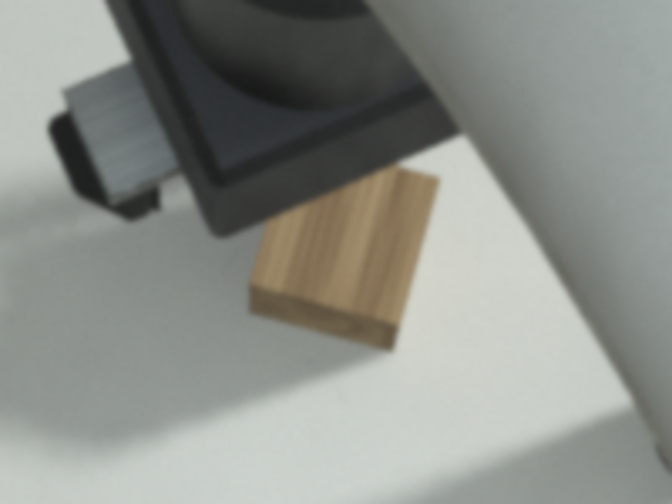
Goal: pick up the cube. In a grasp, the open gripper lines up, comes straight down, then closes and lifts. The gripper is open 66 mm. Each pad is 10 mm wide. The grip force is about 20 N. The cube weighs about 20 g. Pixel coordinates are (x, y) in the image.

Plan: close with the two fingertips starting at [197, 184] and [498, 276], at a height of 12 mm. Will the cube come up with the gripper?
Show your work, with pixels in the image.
Way in: clear.
The fingers overlap it by 20 mm from their tips.
Width at the pads: 31 mm
Once gripped, the pads press on it head-on.
Weight: about 20 g
Center of mass: [342, 246], 4 mm horizontally from the middle of where it's gripped
The pads can hold that.
Answer: Yes.
